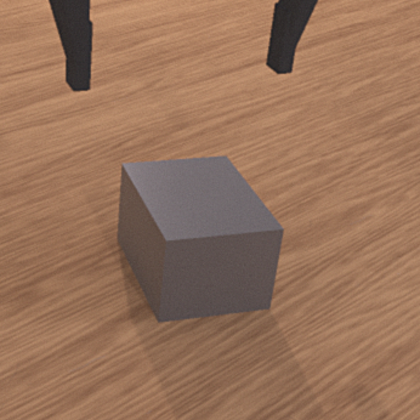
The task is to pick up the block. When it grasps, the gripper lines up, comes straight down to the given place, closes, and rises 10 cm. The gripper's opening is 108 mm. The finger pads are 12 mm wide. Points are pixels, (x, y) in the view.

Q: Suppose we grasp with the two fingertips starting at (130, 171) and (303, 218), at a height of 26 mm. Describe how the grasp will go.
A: It slips out as the fingers close.
